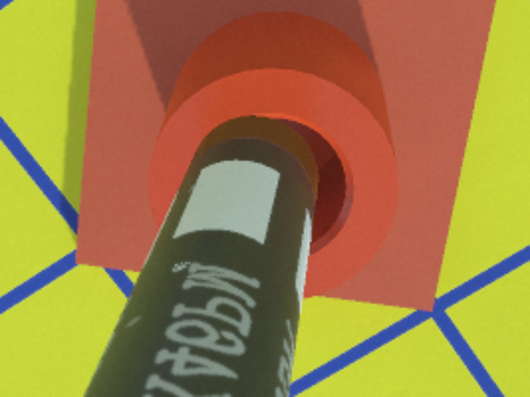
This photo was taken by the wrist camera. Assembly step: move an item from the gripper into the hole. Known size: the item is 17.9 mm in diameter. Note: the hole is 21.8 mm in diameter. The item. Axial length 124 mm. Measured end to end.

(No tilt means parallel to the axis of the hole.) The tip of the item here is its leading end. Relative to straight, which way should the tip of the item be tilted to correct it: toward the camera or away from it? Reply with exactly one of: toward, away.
toward

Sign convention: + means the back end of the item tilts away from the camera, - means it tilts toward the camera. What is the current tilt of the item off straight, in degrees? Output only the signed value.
-3

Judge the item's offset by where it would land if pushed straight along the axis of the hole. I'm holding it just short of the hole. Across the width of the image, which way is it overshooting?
To the left.

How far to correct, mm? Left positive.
-3 mm

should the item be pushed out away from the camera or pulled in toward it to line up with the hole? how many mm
pushed out away from the camera, 6 mm

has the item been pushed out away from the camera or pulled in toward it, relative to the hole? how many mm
pulled in toward the camera, 6 mm

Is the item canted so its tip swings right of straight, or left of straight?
Right

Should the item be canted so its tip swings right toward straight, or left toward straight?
Left

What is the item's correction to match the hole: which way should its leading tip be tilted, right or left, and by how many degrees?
Left, 3 degrees
